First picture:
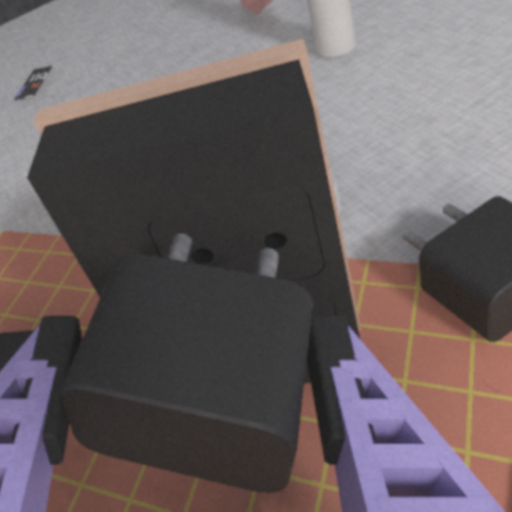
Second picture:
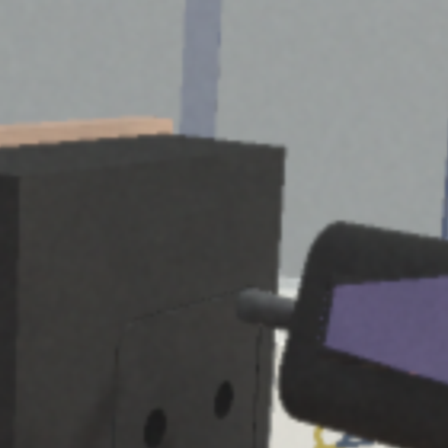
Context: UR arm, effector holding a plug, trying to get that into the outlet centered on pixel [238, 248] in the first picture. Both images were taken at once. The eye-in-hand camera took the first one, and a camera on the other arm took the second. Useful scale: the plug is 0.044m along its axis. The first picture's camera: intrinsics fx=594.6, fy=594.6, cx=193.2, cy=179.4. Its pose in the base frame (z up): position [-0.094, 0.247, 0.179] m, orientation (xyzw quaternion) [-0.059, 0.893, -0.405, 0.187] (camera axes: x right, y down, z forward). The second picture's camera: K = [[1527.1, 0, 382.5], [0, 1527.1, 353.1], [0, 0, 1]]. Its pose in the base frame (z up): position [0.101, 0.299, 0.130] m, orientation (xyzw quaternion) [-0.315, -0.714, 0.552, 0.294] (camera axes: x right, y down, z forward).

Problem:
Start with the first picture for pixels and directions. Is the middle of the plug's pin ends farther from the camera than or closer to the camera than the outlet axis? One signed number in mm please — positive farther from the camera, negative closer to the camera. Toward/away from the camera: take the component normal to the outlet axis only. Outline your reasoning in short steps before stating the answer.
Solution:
The first picture: tip at (225, 246), outlet at (238, 248)
The second picture: tip at (288, 317), outlet at (190, 413)
Let g be the gap along the axis, d the offset away from the first picture's camera, and s the offset to the right in the first picture
s ≈ -3.0 mm
In the first picture it looks -0.8 mm out along the axis: 0.72 g + 0.7 d + 0.01 s = -0.8
In the second picture it looks -15.3 mm across the axis (down is positive): 0.99 d - 0.11 s = -15.3
Solving: g = 14.3 mm, d = -15.8 mm
Final answer: -15.8
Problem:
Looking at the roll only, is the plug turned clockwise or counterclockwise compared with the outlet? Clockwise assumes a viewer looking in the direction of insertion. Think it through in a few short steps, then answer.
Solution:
Across its tip, its midline runs from (174, 237) to (278, 255)
Matched to the outlet, that would run from (176, 247) to (277, 244)
So it's rolled about 17° clockwise
Final answer: Clockwise
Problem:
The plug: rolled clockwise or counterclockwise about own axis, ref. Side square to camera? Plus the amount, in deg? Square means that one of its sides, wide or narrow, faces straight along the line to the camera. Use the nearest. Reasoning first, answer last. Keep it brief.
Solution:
Across its tip, its midline runs from (174, 237) to (278, 255)
Square to the camera, that would run from (174, 232) to (277, 259)
So it's rolled about 8° counterclockwise
Final answer: 8° counterclockwise
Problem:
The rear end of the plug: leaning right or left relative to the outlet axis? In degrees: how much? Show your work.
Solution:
Tip at (225, 246)
30 mm back along its center line: (194, 368)
If it were straight, that would be at (233, 365)
The difference has a component of 39.5 px left
At about 5.54 px/mm, that's 39.5 / 5.54 = 7.1 mm
Its rear end leans asin(7.1 / 30) = 14° that way, so its tip points right
Final answer: 14° left
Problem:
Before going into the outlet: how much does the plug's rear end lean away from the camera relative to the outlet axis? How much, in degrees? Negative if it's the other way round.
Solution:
3
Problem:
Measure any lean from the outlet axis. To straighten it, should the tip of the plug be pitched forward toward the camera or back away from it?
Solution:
The tip should be pitched back away from the camera.
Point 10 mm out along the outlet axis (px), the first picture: (241, 278)
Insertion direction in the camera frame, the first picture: [0.00, -0.63, 0.78]
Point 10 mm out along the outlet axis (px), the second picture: (253, 425)
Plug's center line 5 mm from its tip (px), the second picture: (316, 323)
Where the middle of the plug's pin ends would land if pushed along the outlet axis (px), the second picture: (196, 302)
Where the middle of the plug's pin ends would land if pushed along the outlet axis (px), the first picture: (222, 202)
